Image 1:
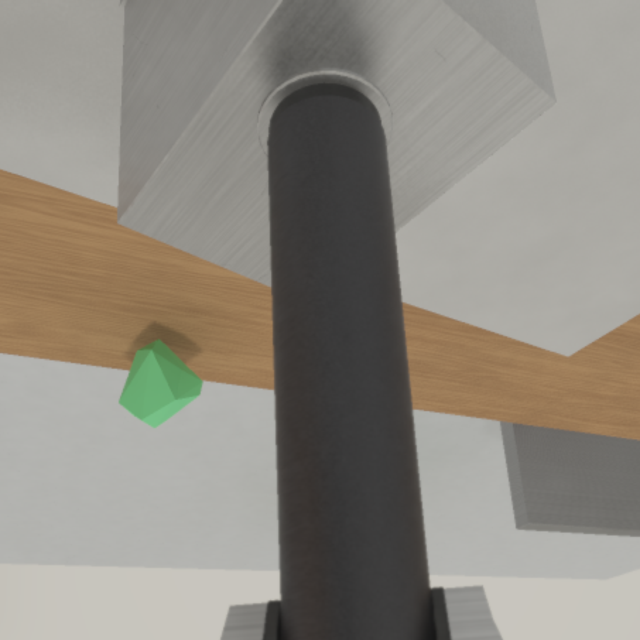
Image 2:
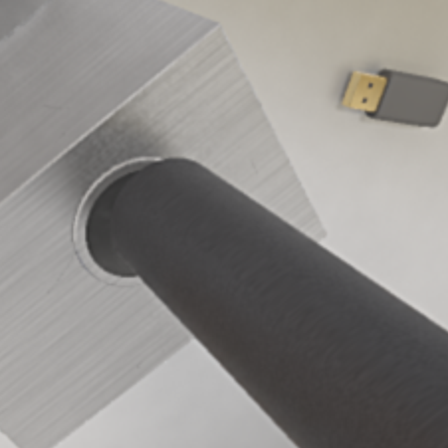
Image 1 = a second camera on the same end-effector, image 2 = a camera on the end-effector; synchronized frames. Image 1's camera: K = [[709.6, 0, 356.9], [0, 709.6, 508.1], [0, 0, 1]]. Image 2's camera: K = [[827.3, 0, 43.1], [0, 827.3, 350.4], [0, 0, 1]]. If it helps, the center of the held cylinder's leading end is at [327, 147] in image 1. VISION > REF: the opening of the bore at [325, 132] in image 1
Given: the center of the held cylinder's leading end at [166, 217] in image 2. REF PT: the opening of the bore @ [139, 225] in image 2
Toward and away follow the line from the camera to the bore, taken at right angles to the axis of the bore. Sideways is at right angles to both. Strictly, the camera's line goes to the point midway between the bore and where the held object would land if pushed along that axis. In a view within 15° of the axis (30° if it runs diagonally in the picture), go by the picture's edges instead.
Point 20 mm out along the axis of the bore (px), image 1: [331, 209]
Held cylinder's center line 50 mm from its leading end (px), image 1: [340, 365]
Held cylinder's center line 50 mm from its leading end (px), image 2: [308, 338]
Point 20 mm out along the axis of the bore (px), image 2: [180, 265]
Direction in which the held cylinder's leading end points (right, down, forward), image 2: [-0.29, -0.49, 0.82]
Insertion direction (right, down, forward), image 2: [-0.30, -0.50, 0.81]
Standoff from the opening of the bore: 9.6 mm
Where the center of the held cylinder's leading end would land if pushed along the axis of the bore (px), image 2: [146, 199]
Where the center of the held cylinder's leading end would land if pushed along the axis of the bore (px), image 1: [324, 110]
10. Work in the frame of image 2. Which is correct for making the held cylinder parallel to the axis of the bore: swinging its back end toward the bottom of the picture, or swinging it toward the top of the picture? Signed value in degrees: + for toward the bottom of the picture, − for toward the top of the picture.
1
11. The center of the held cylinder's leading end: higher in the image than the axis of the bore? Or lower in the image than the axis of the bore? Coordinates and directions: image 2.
Higher
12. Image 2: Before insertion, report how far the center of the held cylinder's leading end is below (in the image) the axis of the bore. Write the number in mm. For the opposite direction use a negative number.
-4.9
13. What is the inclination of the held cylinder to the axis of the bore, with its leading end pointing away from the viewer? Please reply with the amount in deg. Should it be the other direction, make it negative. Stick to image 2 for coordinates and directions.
1
